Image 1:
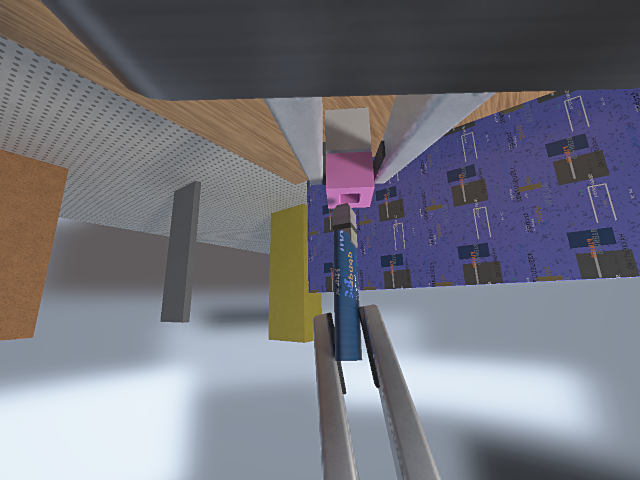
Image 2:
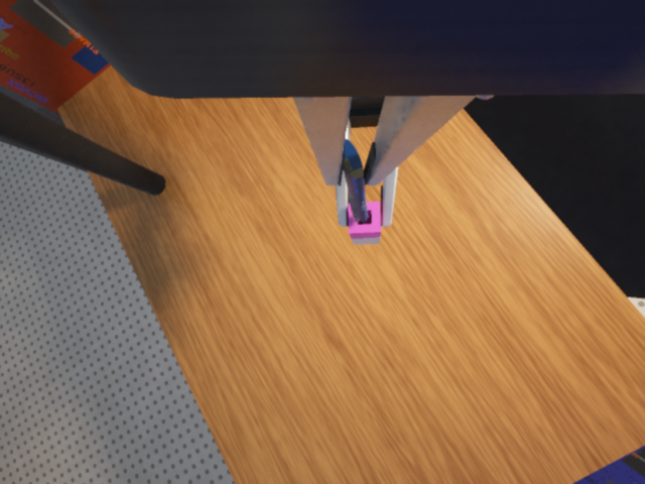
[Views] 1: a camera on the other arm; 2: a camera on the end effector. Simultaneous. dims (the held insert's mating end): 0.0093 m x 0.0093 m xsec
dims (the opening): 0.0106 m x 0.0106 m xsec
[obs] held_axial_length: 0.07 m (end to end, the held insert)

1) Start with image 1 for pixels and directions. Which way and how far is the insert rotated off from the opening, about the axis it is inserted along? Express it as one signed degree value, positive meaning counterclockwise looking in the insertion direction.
+19.3°
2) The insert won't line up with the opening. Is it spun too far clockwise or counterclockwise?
It's spun 19.3° too far counterclockwise.
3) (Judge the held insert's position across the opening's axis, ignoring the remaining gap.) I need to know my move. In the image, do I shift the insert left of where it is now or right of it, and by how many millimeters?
Right of it, 2.9 mm
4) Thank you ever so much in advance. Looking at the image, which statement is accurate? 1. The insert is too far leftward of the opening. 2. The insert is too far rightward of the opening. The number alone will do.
1
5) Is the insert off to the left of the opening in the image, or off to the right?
It's off to the left.
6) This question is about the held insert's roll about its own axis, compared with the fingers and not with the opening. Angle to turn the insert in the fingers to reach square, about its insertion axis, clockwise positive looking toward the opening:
+18.4°
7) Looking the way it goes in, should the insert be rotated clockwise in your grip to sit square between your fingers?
Yes
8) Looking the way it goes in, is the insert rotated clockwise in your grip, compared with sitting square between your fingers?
No
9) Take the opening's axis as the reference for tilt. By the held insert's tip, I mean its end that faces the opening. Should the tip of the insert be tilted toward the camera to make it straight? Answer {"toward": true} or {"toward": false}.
{"toward": true}
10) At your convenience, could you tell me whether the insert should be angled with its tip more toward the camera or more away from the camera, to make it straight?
Toward
